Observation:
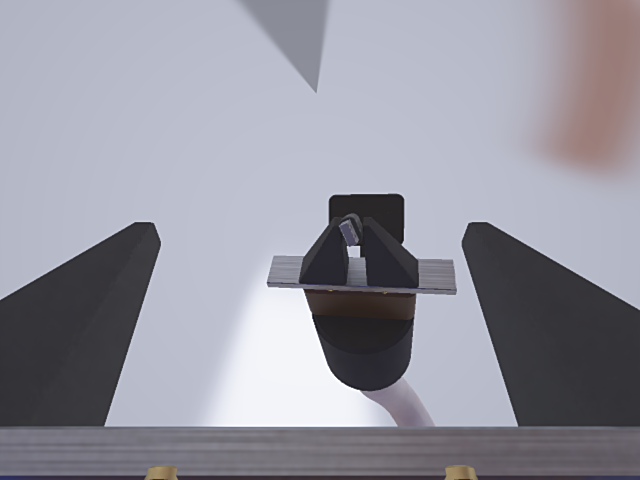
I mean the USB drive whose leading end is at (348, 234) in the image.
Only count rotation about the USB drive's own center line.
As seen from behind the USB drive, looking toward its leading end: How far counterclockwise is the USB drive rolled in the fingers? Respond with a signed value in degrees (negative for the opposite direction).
-24
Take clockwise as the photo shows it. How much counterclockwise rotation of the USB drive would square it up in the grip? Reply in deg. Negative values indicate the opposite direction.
-24
